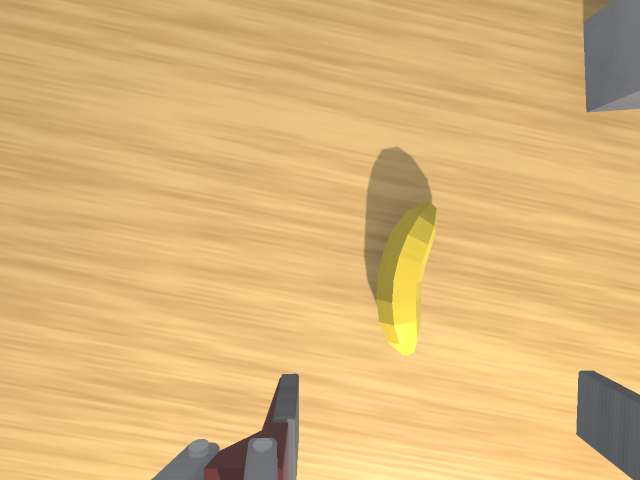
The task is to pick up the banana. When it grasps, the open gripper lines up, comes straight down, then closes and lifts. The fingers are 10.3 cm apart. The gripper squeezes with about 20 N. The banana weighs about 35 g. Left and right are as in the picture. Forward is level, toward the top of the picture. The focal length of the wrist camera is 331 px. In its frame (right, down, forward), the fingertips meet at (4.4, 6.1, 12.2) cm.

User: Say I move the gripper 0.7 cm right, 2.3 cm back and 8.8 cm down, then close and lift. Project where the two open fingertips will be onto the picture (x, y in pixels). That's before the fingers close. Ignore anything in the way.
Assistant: (315, 366) and (475, 364)

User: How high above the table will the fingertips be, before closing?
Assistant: 0.8 cm

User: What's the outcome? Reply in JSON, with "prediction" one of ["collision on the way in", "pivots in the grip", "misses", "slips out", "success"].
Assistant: {"prediction": "slips out"}

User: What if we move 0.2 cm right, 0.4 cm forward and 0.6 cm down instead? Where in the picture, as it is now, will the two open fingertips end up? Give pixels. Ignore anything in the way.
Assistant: (303, 387) and (569, 384)

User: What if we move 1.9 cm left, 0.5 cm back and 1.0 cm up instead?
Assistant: (242, 438) and (545, 434)

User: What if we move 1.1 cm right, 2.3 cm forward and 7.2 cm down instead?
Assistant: (323, 299) and (498, 298)
